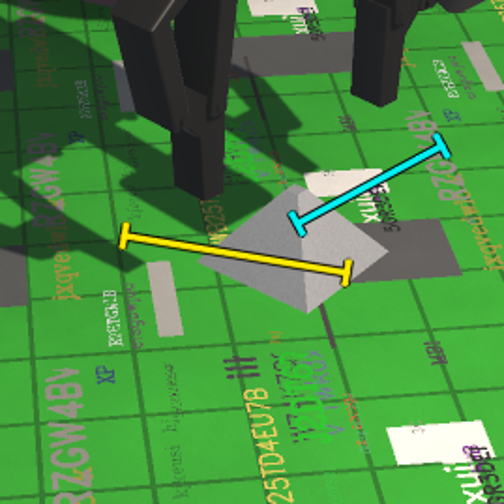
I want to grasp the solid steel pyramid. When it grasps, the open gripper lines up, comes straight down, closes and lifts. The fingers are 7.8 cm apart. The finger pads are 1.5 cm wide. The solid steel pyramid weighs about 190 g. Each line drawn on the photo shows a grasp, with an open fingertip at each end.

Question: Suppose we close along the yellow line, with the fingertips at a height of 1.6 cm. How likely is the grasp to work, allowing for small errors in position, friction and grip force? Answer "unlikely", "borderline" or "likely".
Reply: unlikely
